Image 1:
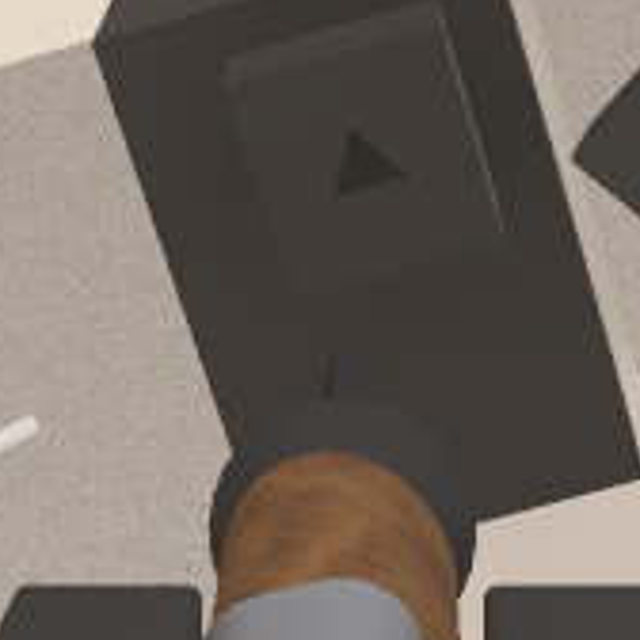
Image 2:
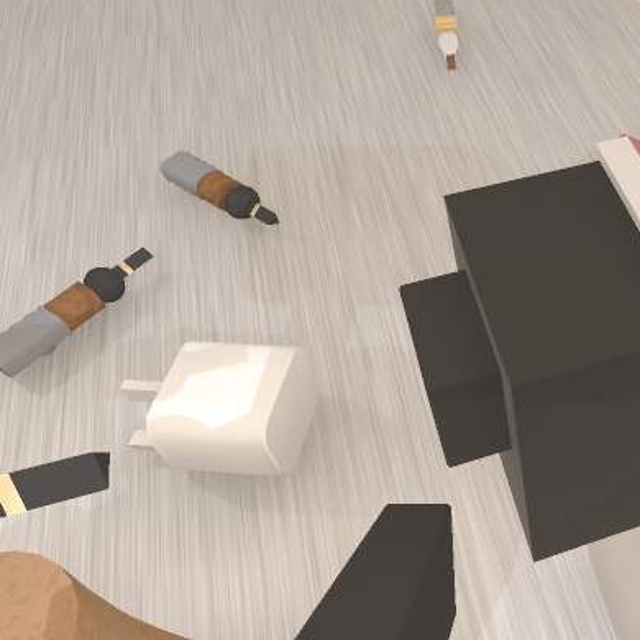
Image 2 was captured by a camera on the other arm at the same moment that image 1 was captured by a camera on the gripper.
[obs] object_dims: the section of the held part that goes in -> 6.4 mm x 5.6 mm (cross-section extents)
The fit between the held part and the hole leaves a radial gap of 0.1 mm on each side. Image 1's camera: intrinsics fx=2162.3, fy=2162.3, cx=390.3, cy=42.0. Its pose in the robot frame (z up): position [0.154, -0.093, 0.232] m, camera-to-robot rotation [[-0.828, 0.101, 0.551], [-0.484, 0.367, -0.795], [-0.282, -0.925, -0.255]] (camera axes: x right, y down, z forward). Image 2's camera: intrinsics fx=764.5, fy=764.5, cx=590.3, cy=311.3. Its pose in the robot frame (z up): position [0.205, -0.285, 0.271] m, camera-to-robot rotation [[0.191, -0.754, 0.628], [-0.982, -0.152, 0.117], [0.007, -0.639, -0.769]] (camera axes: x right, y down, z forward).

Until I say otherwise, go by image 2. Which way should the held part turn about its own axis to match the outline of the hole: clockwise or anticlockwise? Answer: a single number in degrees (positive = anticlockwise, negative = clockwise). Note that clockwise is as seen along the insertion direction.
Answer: +1.7
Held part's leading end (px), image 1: (349, 388)
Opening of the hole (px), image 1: (364, 167)
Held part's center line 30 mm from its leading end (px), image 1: (339, 587)
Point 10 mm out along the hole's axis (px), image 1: (363, 204)
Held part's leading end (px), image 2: (104, 464)
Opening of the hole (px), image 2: (423, 379)
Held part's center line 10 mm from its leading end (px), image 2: (27, 483)
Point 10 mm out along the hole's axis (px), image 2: (359, 396)
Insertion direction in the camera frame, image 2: [0.94, -0.26, 0.22]
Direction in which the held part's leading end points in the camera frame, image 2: [0.94, -0.23, 0.25]
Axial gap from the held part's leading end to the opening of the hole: 47.0 mm
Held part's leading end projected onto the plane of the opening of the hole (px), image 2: (422, 375)
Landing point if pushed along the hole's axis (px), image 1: (354, 177)
